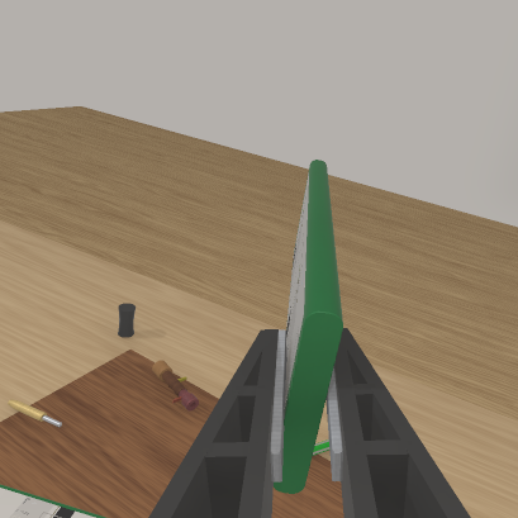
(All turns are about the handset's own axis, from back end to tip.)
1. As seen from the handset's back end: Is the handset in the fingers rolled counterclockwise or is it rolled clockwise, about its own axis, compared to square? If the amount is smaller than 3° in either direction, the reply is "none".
Clockwise
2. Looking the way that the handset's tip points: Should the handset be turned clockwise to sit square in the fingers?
No
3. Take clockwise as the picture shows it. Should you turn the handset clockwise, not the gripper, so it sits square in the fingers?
No
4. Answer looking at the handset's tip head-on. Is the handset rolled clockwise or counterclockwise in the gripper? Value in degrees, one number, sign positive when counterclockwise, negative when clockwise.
11.0
